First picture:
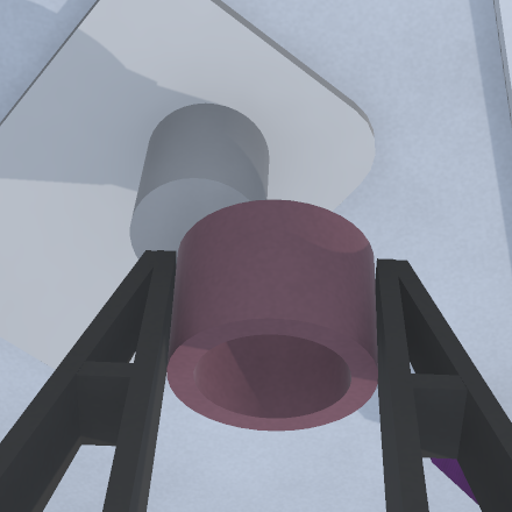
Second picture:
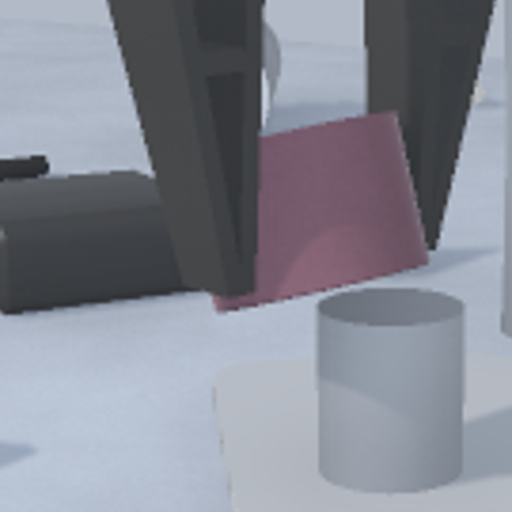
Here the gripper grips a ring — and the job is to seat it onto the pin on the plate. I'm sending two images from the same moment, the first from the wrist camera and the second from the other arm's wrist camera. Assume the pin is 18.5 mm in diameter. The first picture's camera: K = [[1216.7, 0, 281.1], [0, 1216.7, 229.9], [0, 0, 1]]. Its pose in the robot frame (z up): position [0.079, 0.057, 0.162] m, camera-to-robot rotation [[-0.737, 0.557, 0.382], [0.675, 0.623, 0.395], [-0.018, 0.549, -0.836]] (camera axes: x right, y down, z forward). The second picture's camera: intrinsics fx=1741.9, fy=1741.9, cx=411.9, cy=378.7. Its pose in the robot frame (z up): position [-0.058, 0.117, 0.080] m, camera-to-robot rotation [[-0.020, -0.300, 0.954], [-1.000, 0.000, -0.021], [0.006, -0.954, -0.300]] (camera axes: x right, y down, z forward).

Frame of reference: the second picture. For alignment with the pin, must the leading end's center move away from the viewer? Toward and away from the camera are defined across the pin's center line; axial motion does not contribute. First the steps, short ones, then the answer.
The second picture: leading end at [323, 288], pin at [390, 306]
The first picture: leading end at [275, 261], pin at [197, 236]
Let g be the gap along the axis, d the offset away from the second picture's camera, and s the offset to the right in the second picture
s ≈ -8.2 mm
In the second picture it looks 2.1 mm out along the axis: 0.97 g + 0.26 d + 0.01 s = 2.1
In the first picture it looks 10.8 mm across the axis (right is positive): -0.62 d - 0.79 s = 10.8
Solving: g = 4.1 mm, d = -7.0 mm
So: yes
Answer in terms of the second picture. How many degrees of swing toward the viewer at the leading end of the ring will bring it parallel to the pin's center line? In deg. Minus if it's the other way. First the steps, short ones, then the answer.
If it were straight, the ring would be seen about 76° from end-on
It's seen about 88° from end-on
Its rear end leans 88 - 76 = 12° away from the viewer, so its leading end points toward the viewer
So: -12
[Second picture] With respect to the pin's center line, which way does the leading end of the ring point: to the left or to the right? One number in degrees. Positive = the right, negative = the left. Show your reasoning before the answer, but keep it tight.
Leading end at [323, 288]
10 mm back along its center line: [304, 206]
If it were straight, that would be at [322, 206]
The difference has a component of 19.0 px to the left
At about 8.45 px/mm, that's 19.0 / 8.45 = 2.2 mm
Its rear end leans asin(2.2 / 10) = 13° that way, so its leading end points to the right
So: 13
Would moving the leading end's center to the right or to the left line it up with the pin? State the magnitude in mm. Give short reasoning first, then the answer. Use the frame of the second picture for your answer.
Leading end at [323, 288], pin at [390, 306]
Gap along the axis ≈ 4.1 mm
Pushed straight on, it lands at [323, 321]
Its miss has a component of 67.2 px to the left
Scale that way ≈ 8.18 px/mm
Offset = 67.2 / 8.18 = 8.2 mm
So: right, 8.2 mm
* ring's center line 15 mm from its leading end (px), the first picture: [273, 356]
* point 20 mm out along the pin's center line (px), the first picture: [185, 326]
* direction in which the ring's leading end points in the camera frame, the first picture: [0.02, -0.78, 0.63]
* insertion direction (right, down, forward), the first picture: [0.02, -0.55, 0.84]
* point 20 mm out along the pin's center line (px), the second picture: [391, 146]
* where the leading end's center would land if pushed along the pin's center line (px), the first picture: [276, 244]
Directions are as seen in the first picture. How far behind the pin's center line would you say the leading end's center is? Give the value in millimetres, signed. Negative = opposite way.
0.2
